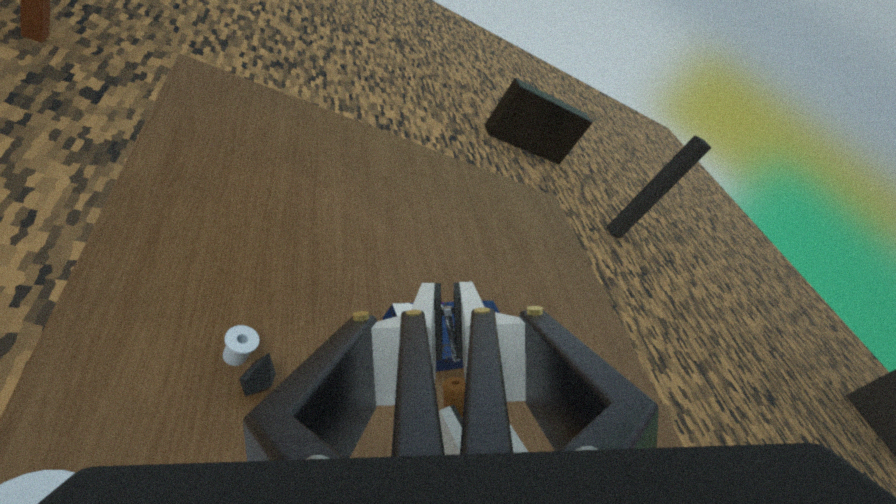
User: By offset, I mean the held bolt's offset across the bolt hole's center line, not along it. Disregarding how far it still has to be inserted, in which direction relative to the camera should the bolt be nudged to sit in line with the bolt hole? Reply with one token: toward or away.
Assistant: away
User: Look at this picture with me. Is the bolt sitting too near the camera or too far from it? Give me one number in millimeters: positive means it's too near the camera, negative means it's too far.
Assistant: +21.5 mm
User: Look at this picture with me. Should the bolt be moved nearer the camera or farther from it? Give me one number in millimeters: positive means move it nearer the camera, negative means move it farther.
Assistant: -21.5 mm
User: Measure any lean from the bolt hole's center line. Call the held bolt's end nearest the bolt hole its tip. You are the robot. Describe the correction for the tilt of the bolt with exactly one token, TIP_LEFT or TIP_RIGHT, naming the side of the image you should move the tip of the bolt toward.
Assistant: TIP_LEFT
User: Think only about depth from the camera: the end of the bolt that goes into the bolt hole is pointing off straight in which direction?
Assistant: Toward the camera
